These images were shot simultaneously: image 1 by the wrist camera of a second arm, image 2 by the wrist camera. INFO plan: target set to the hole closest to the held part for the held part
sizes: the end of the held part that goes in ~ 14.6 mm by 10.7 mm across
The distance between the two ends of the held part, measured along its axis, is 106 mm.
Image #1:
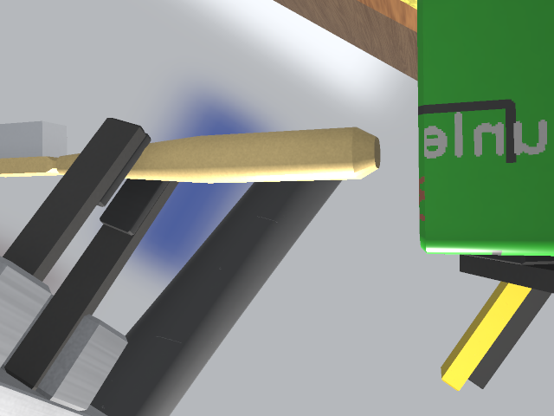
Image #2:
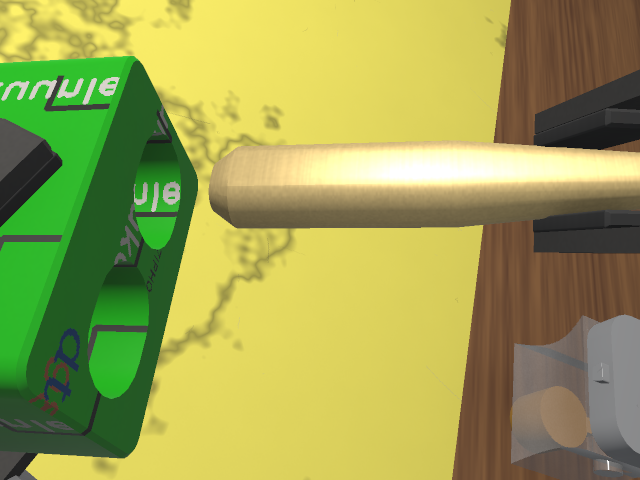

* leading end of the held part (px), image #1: (377, 152)

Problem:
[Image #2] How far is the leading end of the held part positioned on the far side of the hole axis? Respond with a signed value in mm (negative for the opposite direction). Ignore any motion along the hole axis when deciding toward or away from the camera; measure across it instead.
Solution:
-3

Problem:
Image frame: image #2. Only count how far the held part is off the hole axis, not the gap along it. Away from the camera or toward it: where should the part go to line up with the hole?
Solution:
Away from it
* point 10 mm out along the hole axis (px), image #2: (213, 189)
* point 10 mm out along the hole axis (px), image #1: (385, 141)
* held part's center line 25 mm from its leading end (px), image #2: (362, 185)
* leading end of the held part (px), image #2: (216, 187)
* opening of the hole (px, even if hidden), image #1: (434, 139)
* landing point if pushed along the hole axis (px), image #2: (153, 188)

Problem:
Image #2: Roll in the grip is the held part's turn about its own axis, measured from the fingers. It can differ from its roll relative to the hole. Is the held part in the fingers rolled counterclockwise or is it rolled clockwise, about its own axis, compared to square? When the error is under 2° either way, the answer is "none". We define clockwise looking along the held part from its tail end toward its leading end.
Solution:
clockwise
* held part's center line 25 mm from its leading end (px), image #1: (265, 157)
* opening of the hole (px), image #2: (159, 190)

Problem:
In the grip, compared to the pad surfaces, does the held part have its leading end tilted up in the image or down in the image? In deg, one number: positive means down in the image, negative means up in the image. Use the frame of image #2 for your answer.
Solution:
+1
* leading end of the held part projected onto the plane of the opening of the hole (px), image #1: (434, 150)

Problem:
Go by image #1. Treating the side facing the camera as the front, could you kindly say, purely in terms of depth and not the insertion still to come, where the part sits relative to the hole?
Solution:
In front of it

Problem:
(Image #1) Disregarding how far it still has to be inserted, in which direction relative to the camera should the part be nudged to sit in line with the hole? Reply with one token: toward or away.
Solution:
away
